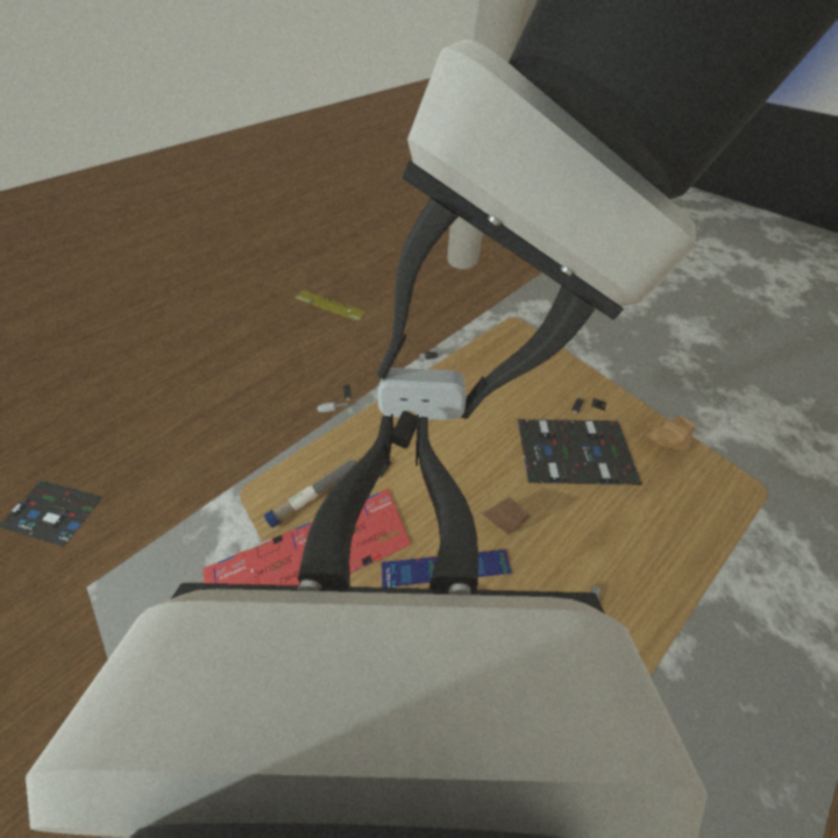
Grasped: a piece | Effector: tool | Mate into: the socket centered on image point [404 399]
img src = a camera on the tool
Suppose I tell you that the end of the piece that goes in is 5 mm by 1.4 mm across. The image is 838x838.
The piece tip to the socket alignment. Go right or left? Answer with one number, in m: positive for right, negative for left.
-0.0051
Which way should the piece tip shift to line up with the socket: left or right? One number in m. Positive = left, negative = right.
0.0051
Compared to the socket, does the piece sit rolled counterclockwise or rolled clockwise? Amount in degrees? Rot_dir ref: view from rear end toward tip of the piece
Unclear from this view: probably between 51° clockwise and 16° clockwise. A closer look or another angle would help.
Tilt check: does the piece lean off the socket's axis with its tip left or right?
Right
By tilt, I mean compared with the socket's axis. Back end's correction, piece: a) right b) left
a
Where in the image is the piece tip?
(412, 412)
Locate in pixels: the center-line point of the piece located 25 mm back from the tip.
(399, 441)
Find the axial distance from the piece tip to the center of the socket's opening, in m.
0.0110 m
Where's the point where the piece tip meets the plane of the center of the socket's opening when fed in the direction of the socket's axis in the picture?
(414, 401)
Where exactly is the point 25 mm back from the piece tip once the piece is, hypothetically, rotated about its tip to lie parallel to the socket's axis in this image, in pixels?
(406, 442)
